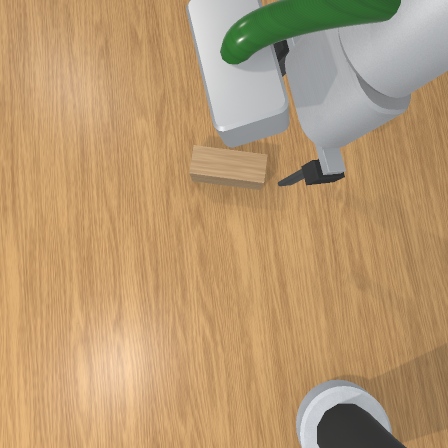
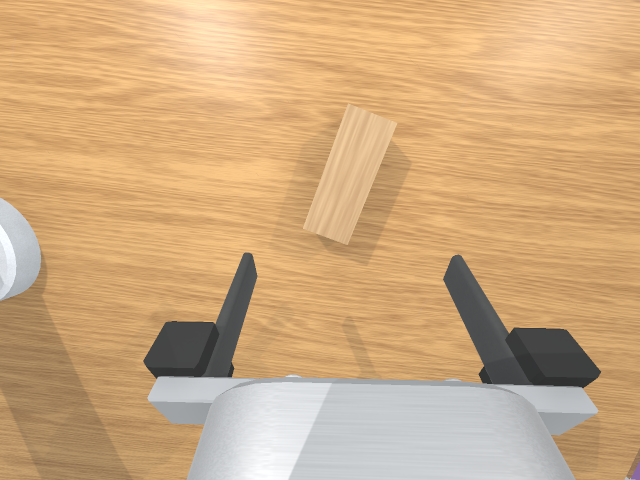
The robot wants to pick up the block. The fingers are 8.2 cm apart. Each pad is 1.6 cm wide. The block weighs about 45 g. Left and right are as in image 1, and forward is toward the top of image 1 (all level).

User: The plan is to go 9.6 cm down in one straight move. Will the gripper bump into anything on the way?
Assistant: Yes
